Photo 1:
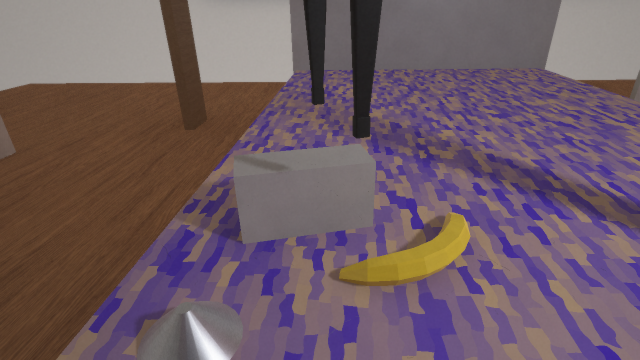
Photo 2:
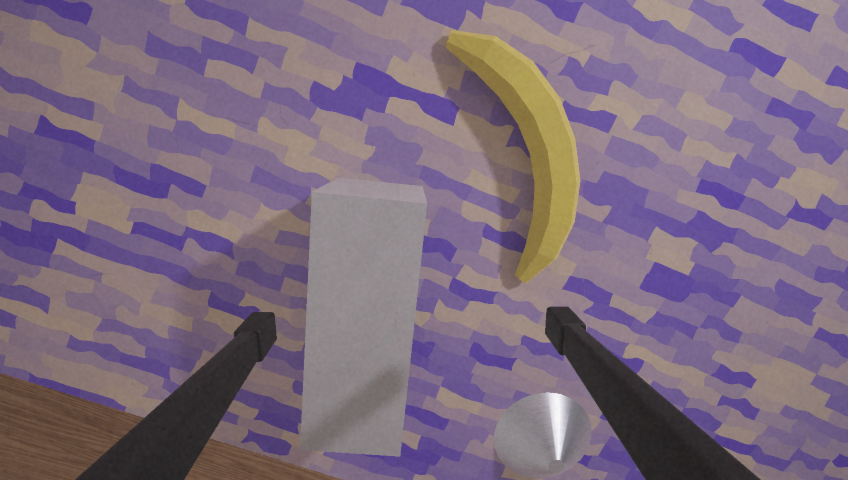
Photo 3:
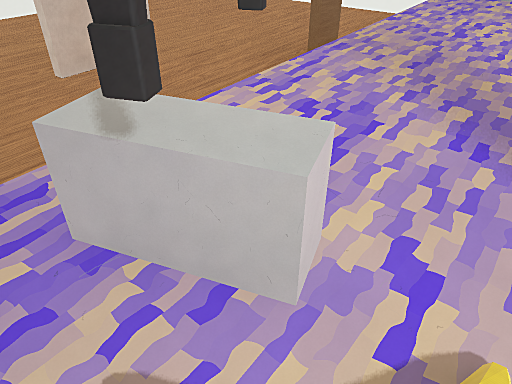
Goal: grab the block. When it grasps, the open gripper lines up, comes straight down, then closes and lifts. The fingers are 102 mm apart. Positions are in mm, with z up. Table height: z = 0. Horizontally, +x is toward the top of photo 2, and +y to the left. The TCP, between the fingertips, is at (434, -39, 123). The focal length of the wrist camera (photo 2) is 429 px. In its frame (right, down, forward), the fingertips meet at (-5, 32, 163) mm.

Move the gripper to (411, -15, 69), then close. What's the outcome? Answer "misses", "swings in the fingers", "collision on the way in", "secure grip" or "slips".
secure grip

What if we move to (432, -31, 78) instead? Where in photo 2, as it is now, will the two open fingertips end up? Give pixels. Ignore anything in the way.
(289, 290) and (501, 286)

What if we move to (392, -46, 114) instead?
(307, 410) and (549, 404)

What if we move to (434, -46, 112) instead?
(302, 314) and (554, 309)

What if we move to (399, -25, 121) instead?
(248, 406) and (503, 400)

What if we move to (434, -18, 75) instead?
(263, 284) and (473, 281)

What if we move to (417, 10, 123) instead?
(150, 368) and (418, 362)

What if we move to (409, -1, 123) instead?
(181, 385) and (444, 379)
